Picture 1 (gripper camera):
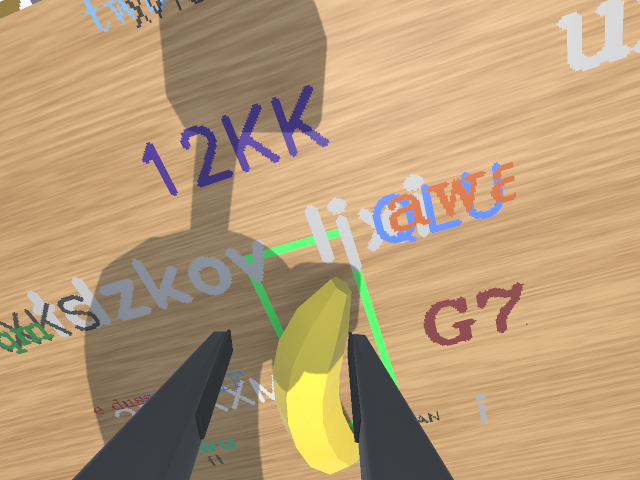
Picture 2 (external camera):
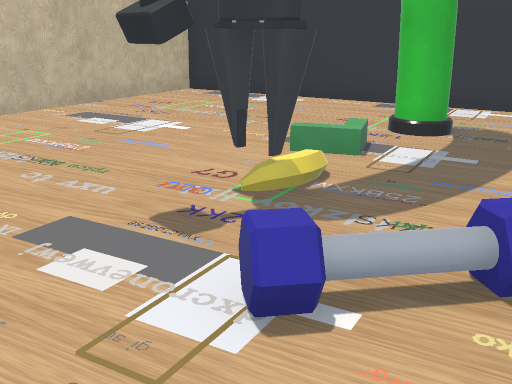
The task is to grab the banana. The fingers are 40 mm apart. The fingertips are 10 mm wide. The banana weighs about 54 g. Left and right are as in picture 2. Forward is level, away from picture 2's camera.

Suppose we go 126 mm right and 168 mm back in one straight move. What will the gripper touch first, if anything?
The dumbbell
